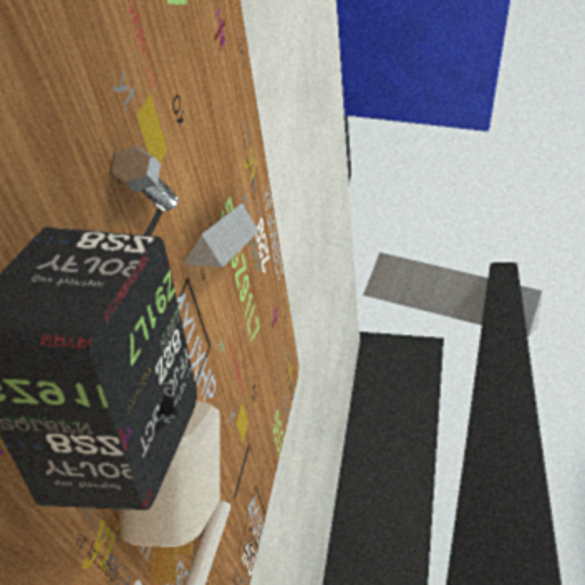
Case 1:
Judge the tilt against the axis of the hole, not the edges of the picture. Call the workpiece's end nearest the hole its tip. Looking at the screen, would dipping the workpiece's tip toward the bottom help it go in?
Yes

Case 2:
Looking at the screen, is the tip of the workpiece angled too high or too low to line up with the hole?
Too high

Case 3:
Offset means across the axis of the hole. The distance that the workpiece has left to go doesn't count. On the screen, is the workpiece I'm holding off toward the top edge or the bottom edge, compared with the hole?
top

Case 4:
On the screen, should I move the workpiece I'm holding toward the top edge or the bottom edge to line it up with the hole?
bottom

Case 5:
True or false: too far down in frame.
False

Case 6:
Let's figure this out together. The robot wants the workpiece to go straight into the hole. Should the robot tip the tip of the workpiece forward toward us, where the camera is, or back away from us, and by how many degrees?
Forward toward us, 18 degrees.

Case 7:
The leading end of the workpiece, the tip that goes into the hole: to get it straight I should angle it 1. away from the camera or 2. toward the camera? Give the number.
2

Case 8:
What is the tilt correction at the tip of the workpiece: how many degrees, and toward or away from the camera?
18° toward the camera

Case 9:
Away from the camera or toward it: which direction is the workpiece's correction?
Toward the camera.

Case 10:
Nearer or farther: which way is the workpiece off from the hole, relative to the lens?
Farther
